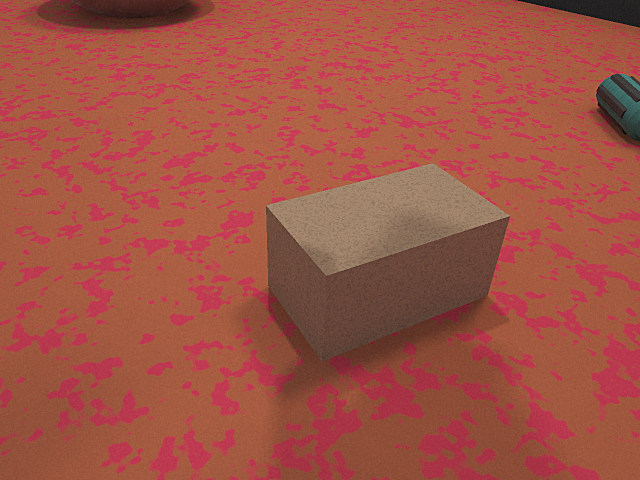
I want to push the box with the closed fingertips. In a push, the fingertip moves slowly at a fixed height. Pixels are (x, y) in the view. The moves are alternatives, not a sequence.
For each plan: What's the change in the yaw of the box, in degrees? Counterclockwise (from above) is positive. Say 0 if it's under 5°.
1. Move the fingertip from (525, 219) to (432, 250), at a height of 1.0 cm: 0
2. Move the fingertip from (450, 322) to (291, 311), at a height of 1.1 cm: -22
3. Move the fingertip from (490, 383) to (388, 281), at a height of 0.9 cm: 0
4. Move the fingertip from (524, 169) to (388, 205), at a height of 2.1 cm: 21
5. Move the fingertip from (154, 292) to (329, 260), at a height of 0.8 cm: -15
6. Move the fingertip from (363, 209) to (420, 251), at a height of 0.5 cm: -24
